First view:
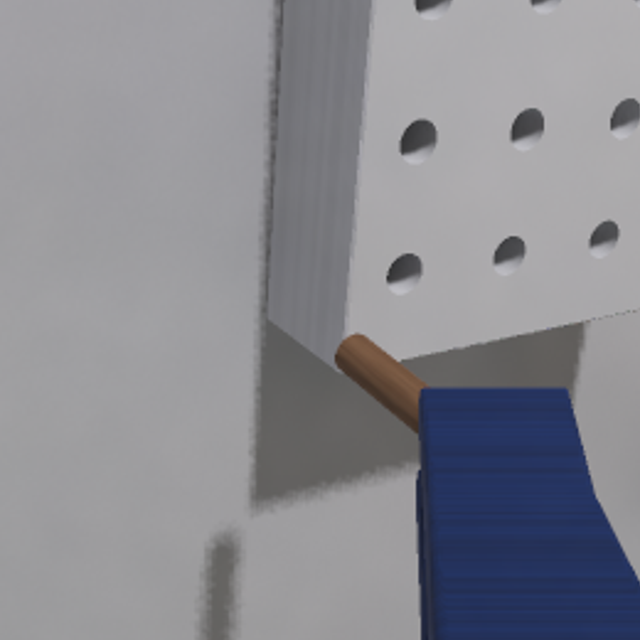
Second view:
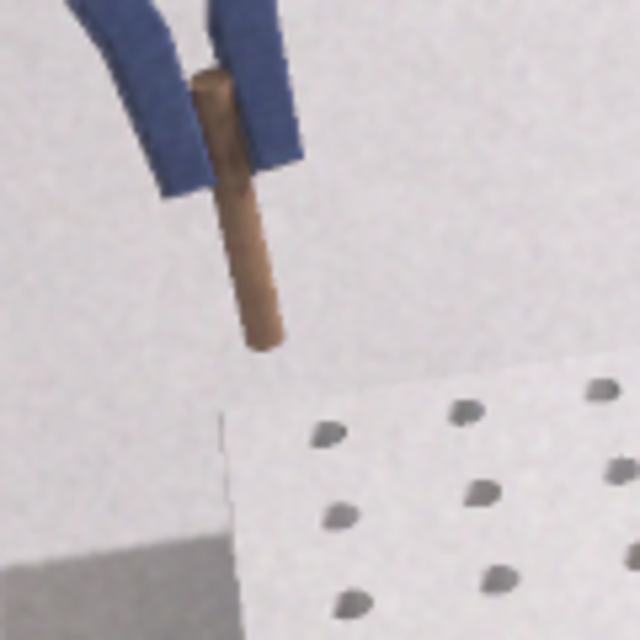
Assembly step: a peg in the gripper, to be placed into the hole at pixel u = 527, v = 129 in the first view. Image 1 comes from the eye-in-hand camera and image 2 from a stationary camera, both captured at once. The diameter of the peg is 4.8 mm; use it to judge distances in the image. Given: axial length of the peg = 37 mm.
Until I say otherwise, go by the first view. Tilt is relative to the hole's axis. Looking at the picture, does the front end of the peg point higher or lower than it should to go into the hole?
higher
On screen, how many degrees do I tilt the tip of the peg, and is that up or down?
2°, down
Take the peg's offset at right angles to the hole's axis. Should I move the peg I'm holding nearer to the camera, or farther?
I should move it farther.
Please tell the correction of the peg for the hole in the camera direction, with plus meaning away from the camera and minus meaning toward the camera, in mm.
+13 mm
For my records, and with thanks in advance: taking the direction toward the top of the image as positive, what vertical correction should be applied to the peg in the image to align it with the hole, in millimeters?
+32 mm
